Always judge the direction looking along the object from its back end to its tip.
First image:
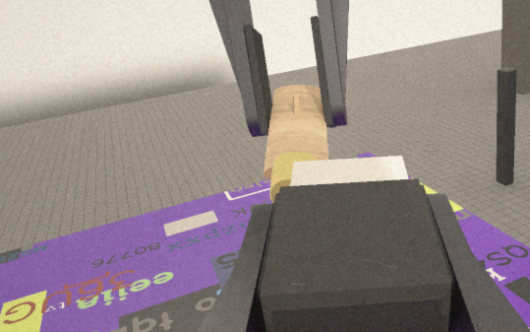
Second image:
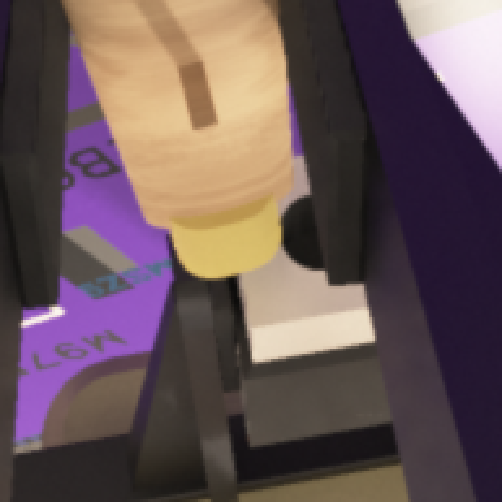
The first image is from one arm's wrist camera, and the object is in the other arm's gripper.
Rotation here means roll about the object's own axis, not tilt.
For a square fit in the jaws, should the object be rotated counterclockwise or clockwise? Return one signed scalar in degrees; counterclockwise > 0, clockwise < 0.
-8
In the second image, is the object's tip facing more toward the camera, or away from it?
away
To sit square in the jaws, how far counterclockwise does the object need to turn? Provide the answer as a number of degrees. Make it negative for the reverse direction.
-8
